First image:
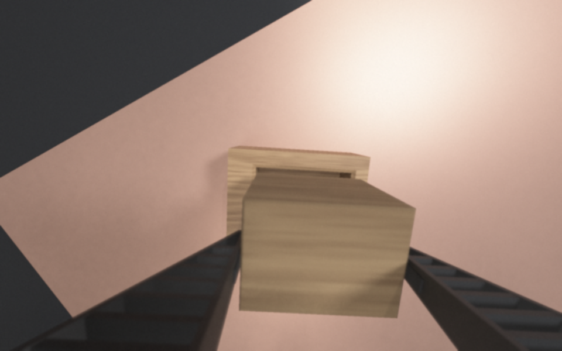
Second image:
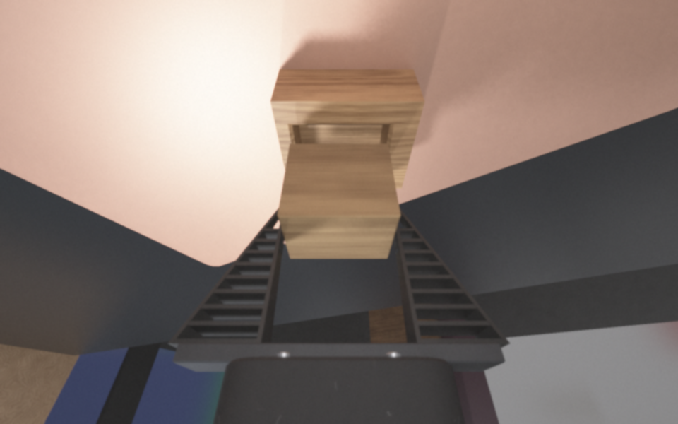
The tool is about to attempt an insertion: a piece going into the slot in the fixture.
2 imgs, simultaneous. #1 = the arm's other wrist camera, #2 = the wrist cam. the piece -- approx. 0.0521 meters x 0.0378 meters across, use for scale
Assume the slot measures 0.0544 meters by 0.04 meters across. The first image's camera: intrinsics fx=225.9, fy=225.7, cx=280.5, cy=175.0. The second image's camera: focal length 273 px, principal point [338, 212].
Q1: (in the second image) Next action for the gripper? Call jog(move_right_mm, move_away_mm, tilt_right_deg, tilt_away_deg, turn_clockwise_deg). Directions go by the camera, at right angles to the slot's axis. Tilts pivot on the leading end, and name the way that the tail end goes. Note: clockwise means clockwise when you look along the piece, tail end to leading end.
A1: jog(1.1, -0.4, 0, 0, 0)
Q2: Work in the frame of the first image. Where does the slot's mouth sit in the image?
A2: [301, 204]
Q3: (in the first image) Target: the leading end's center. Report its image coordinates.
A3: [306, 211]
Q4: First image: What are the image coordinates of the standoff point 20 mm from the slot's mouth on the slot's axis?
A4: [305, 217]
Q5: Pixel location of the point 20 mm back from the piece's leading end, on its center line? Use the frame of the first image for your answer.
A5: [311, 226]
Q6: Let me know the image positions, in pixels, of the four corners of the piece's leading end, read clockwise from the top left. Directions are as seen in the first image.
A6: [258, 174], [358, 180], [350, 246], [255, 241]
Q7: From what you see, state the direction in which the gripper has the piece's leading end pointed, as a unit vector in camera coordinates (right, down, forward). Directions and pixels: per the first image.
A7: [-0.01, -0.17, 0.98]
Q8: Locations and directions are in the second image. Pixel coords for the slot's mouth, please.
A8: [340, 155]
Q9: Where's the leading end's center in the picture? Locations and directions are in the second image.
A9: [339, 169]
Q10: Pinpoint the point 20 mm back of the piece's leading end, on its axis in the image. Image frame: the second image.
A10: [339, 195]
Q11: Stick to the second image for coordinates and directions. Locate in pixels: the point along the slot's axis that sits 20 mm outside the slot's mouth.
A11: [340, 178]
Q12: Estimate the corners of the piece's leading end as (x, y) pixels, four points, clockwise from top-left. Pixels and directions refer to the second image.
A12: [291, 144], [386, 144], [378, 190], [299, 190]
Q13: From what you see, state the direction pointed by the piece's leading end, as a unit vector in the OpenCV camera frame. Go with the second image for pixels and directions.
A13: [0.00, -0.79, 0.61]
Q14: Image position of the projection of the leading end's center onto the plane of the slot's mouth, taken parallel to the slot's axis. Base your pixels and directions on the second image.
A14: [339, 155]
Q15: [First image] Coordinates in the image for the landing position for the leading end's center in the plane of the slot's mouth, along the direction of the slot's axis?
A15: [303, 204]
